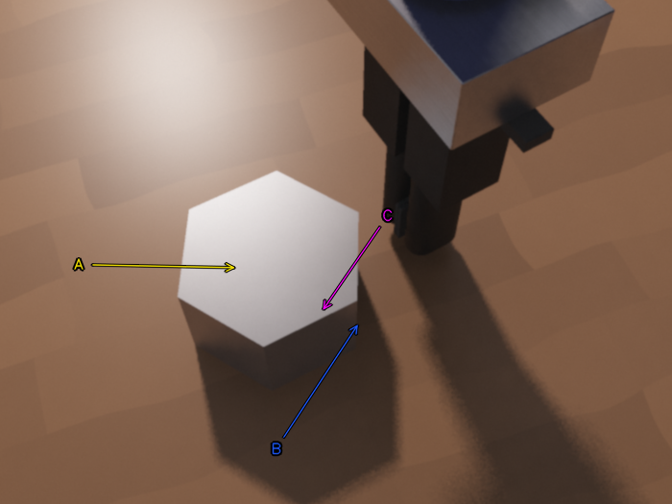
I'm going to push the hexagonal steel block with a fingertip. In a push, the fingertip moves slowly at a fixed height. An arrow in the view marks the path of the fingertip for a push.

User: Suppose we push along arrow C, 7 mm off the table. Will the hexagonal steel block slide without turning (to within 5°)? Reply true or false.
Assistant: false

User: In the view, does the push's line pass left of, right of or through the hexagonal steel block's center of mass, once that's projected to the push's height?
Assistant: Right of it
